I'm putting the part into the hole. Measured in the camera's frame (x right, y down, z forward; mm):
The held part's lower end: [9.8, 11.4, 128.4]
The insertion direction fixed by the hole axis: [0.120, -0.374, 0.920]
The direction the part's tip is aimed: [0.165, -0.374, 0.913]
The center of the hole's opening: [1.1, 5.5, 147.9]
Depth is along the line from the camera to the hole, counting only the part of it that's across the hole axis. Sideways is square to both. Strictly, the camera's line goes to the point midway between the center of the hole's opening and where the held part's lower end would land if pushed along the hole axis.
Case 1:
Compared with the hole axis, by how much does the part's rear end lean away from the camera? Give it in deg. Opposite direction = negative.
+0.6
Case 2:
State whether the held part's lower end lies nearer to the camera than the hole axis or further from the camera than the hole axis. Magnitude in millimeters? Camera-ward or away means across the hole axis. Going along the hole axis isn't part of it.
3.6 mm nearer
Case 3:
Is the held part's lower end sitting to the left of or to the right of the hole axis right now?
right
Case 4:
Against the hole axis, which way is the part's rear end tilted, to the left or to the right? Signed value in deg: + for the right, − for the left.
-2.5
